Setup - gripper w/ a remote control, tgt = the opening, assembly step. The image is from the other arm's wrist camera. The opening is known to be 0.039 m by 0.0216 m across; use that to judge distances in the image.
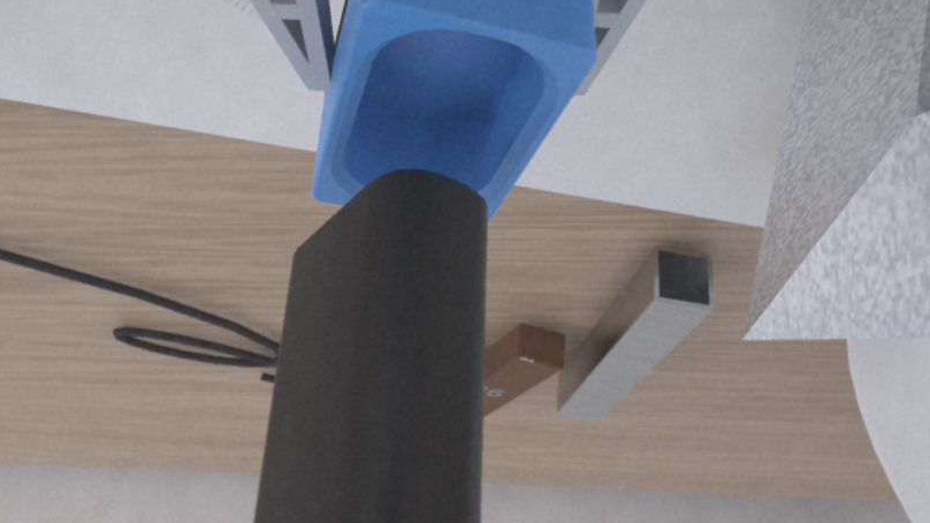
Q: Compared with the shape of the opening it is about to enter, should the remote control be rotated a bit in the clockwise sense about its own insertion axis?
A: No

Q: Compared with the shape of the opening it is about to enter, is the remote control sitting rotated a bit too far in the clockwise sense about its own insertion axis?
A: Yes

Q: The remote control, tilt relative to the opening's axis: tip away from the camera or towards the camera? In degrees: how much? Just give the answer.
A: 0 degrees

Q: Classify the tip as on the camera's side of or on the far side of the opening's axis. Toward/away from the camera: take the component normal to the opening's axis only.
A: far side

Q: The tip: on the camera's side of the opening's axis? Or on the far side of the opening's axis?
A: far side

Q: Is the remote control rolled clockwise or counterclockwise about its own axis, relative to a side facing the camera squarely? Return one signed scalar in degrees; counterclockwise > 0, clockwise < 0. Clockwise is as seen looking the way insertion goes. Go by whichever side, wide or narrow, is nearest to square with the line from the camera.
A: -26
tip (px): x=386, y=227
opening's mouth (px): x=437, y=137
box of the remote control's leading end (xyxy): [306, 170, 476, 272]
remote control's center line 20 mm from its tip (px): x=373, y=373
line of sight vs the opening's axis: 56 degrees
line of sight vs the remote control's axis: 62 degrees
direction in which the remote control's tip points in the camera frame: [0.00, -0.87, 0.49]
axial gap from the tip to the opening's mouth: 10.7 mm
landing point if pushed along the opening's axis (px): x=392, y=159
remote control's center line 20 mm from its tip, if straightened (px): x=374, y=373
